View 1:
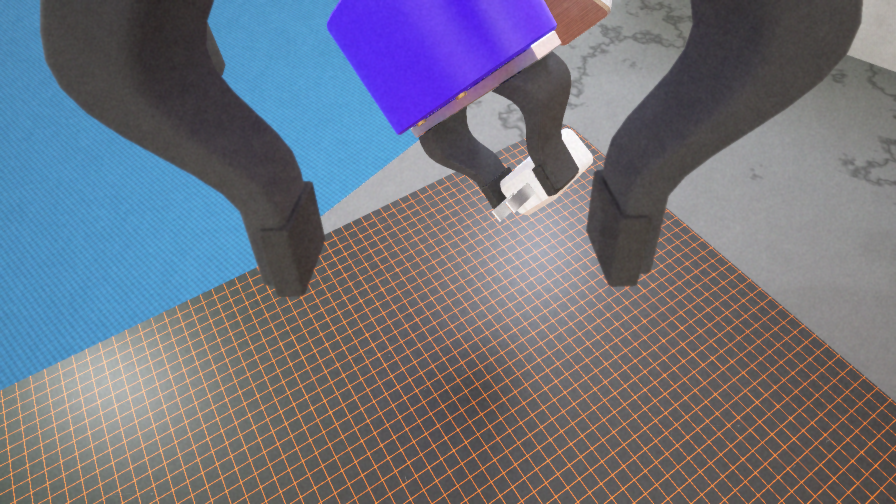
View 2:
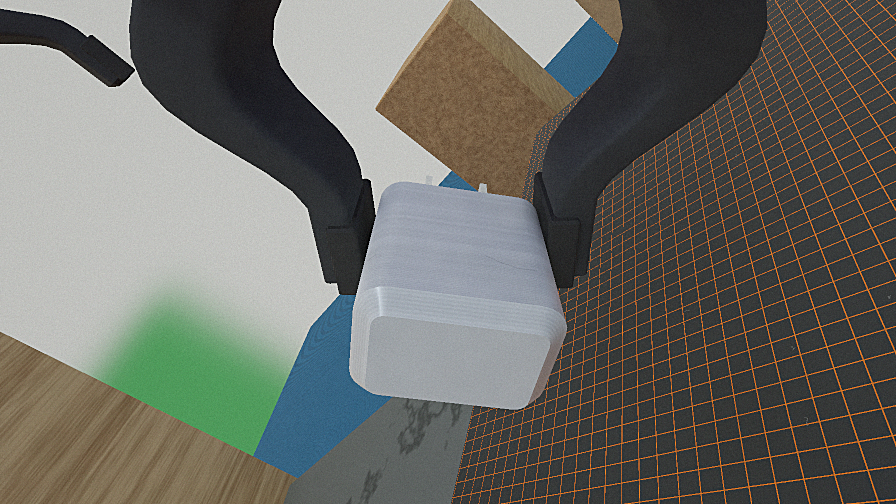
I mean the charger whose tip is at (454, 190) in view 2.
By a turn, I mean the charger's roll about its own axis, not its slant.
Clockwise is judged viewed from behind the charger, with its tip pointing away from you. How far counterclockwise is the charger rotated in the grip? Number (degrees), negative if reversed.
-11

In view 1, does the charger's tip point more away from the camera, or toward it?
toward

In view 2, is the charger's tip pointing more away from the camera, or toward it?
away
